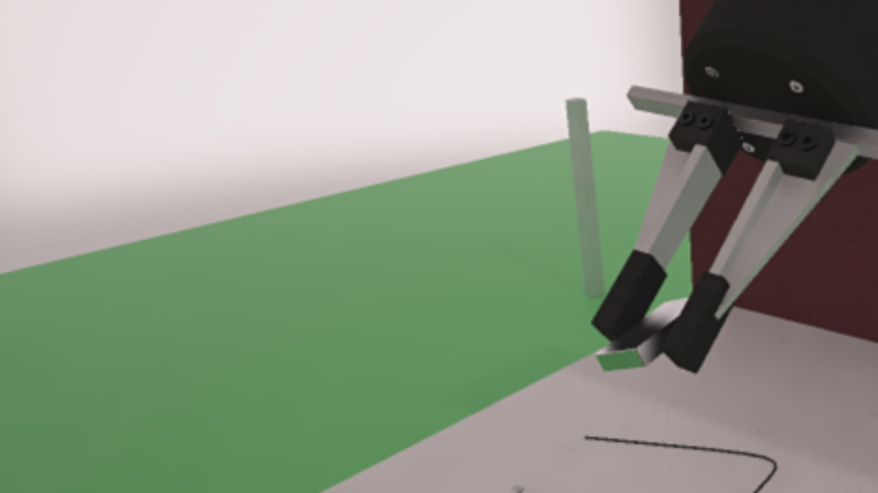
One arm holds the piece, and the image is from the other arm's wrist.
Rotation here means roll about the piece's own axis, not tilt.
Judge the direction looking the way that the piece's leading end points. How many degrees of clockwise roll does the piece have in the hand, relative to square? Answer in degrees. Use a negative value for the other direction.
26.0
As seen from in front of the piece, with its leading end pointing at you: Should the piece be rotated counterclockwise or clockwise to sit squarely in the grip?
Clockwise
